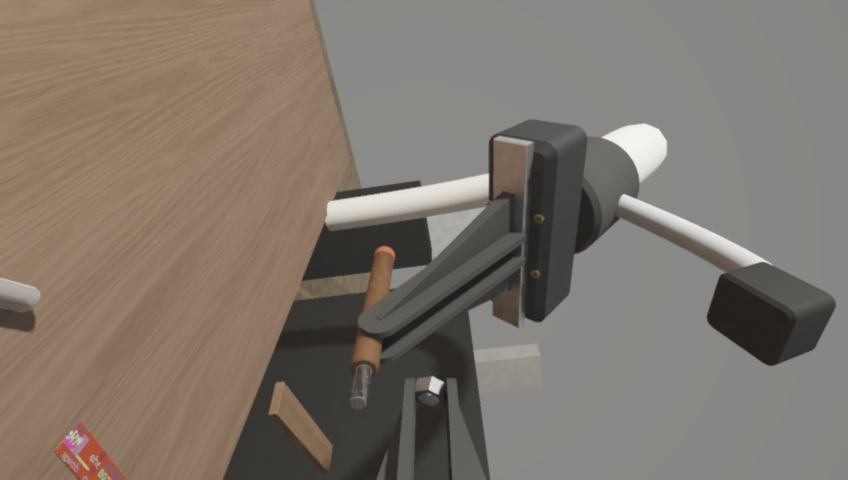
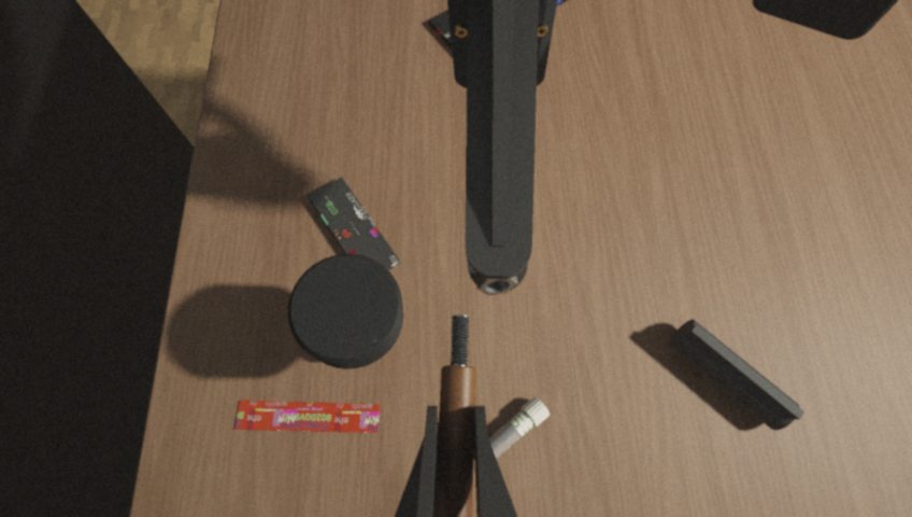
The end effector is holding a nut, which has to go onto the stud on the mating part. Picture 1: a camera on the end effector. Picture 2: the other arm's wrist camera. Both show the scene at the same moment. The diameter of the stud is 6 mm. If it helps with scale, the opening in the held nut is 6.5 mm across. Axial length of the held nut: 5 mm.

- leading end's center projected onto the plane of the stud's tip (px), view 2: [497, 296]

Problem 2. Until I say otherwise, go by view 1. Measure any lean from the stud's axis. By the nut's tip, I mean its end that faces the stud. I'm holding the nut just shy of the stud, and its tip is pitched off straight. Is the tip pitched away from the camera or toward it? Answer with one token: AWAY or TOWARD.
TOWARD

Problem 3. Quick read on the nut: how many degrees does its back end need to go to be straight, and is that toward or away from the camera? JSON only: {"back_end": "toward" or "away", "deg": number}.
{"back_end": "toward", "deg": 12}
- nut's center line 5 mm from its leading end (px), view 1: [429, 399]
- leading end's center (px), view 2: [497, 286]
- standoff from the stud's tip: 2.7 mm
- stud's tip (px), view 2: [460, 316]
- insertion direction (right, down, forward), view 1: [0.01, -0.46, 0.89]

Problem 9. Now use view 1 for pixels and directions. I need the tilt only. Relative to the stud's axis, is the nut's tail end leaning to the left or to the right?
left

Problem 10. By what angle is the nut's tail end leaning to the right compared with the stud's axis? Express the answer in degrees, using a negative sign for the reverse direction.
-11

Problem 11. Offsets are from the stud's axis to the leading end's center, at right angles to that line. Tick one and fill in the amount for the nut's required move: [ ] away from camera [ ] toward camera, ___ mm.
Away from camera, 13.9 mm

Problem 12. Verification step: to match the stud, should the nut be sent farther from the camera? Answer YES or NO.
YES
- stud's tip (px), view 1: [357, 403]
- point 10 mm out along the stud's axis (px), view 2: [461, 286]
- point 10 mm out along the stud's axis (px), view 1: [353, 428]
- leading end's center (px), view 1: [432, 385]
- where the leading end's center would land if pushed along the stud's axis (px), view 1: [432, 379]
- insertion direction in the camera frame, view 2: [-0.04, 0.94, -0.33]

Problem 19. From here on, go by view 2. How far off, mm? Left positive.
-10.6 mm

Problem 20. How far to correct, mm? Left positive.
10.6 mm
